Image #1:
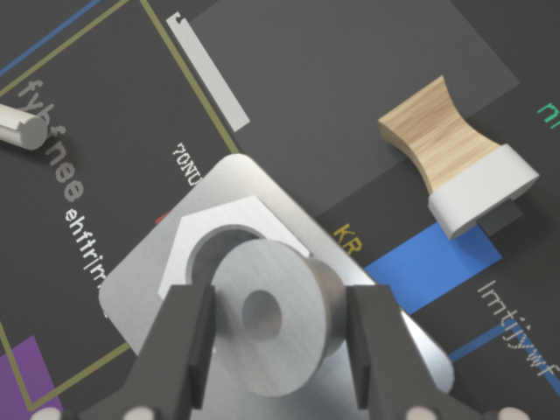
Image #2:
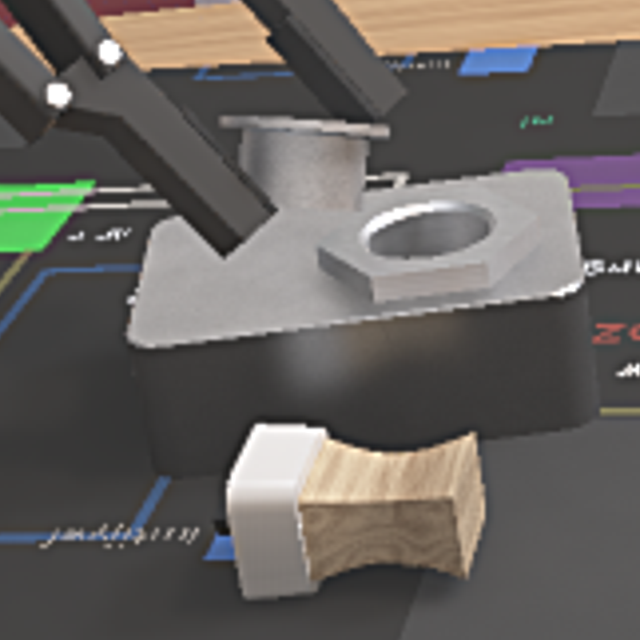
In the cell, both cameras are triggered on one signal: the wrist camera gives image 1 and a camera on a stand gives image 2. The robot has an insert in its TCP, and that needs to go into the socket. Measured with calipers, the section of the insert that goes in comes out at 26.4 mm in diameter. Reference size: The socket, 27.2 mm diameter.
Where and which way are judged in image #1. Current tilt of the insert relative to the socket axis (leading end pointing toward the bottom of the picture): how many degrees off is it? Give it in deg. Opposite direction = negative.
-10
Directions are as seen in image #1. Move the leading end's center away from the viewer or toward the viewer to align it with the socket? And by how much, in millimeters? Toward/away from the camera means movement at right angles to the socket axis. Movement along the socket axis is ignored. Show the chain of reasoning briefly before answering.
Image #1: leading end at (306, 308), socket at (231, 273)
Image #2: leading end at (300, 207), socket at (427, 229)
Let g be the gap along the axis, d the offset away from image #1's camera, and s the offset downward in image #1
s ≈ 6.1 mm
In image #1 it looks -20.8 mm out along the axis: 0.35 g + 0.93 d - 0.05 s = -20.8
In image #2 it looks 8.5 mm out along the axis: 0.92 g + 0.22 d + 0.32 s = 8.5
Solving: g = 13.6 mm, d = -27.2 mm
Final answer: 27.2 mm away
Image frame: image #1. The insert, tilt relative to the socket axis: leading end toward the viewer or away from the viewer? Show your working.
Leading end at (306, 308)
10 mm back along its center line: (282, 312)
If it were straight, that would be at (297, 307)
The difference has a component of 15.4 px away from the viewer
At about 4.04 px/mm, that's 15.4 / 4.04 = 3.8 mm
Its rear end leans asin(3.8 / 10) = 22° that way, so its leading end points toward the viewer
Final answer: Toward
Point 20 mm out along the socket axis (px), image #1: (204, 267)
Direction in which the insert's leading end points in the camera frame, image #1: [0.62, 0.04, 0.78]
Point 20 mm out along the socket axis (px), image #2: (415, 143)
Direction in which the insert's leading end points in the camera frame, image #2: [-0.07, 1.00, 0.02]
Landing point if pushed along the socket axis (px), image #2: (310, 266)
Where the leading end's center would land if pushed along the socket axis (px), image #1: (316, 308)
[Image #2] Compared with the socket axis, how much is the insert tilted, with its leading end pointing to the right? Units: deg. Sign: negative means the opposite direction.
-13
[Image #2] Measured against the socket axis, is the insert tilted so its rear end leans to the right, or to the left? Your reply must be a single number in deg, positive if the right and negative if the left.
13
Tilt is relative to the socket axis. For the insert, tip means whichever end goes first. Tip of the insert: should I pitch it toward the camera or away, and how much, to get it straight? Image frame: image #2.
Away, 22°
